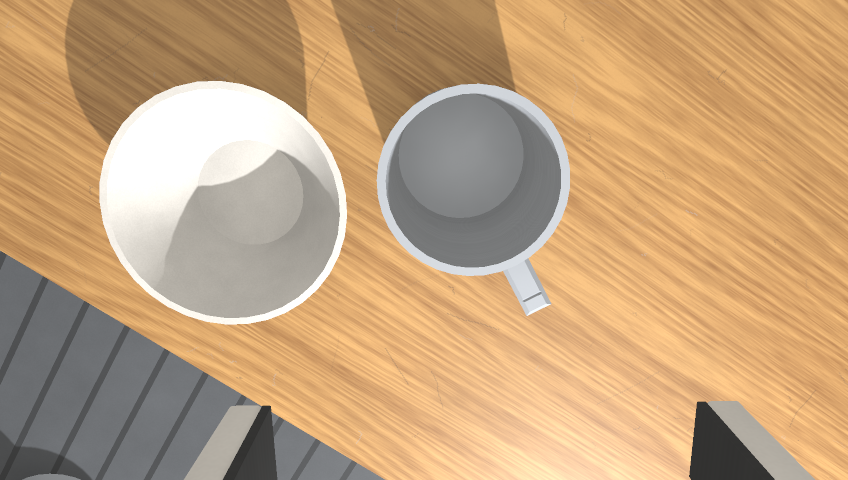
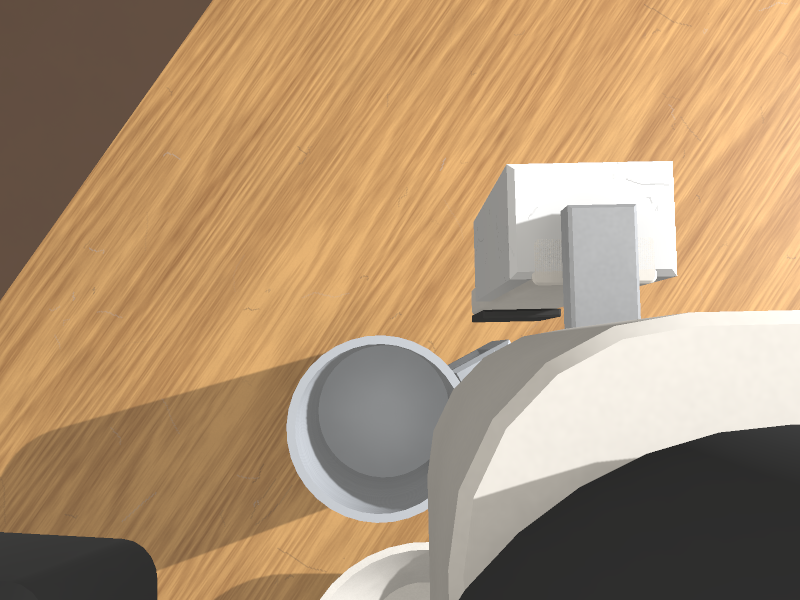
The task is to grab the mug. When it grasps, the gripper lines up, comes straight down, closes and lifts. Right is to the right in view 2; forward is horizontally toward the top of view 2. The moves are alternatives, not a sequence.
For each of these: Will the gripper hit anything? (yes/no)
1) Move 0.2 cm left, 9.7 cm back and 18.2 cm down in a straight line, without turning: yes
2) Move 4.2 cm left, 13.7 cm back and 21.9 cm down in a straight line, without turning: yes
